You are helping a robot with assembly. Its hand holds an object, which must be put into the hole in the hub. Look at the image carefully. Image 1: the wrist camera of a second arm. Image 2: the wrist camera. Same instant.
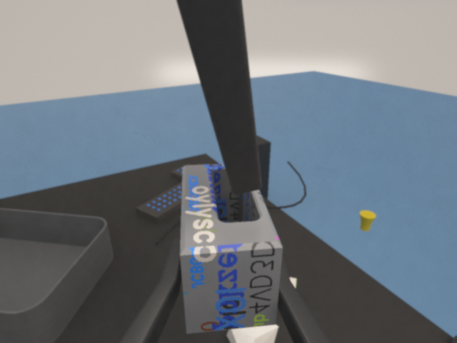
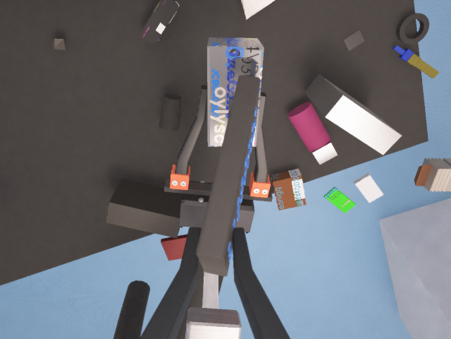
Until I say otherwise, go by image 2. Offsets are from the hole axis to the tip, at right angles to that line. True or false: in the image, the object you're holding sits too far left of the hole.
False
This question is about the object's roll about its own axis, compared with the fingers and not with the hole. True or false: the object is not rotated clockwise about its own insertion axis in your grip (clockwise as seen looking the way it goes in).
True
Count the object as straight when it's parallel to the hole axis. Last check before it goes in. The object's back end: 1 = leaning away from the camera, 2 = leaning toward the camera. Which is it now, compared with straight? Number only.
1
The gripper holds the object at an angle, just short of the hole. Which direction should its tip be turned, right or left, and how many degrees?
Left, 19 degrees
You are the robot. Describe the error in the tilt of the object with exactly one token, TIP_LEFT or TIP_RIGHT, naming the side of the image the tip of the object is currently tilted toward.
TIP_RIGHT
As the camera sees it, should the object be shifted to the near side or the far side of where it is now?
the far side
